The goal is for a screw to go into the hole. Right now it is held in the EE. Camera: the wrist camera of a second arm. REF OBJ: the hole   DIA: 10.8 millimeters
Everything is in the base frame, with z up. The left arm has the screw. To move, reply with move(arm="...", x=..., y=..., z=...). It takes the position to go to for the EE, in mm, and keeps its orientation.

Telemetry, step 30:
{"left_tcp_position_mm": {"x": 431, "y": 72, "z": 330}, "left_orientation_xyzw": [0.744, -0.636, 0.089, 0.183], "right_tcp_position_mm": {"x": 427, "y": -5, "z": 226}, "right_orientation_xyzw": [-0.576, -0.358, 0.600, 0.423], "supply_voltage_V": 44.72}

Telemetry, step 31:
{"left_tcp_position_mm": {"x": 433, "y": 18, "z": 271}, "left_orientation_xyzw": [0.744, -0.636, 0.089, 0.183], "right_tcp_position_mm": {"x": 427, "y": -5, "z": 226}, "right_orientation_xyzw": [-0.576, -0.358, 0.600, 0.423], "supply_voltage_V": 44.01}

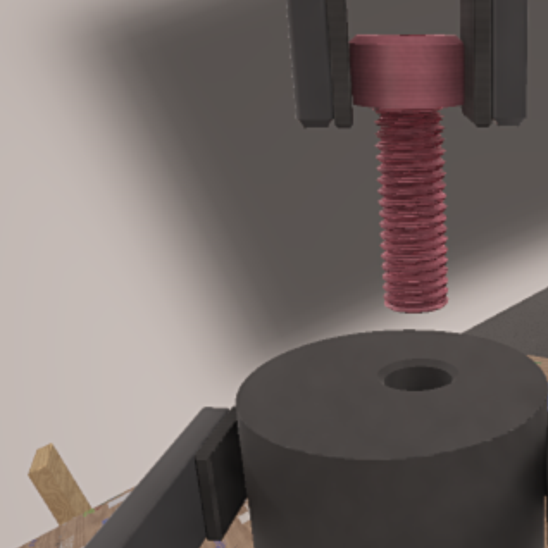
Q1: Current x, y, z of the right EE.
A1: {"x": 427, "y": -5, "z": 226}
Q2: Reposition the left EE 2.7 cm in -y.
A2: move(arm="left", x=433, y=-9, z=271)
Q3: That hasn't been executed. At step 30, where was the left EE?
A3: {"x": 431, "y": 72, "z": 330}
